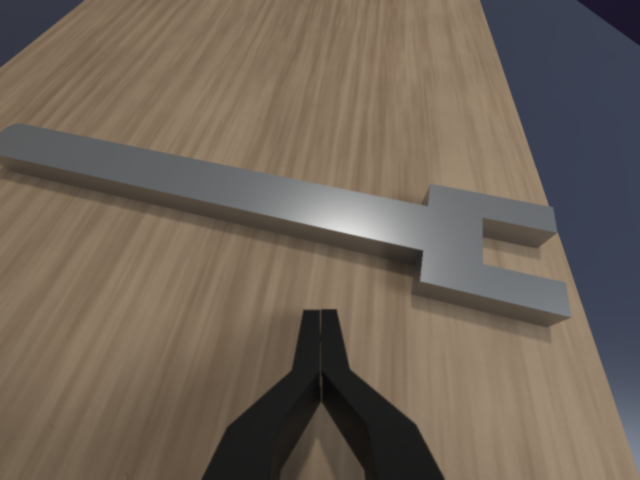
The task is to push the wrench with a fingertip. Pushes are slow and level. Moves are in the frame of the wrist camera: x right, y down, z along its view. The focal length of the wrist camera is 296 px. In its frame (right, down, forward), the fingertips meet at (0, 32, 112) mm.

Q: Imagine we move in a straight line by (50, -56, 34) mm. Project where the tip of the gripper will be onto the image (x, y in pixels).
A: (421, 189)

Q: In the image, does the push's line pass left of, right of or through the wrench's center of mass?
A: Right of it

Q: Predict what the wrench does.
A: It slides, and turns counterclockwise by about 15° (seen from above).
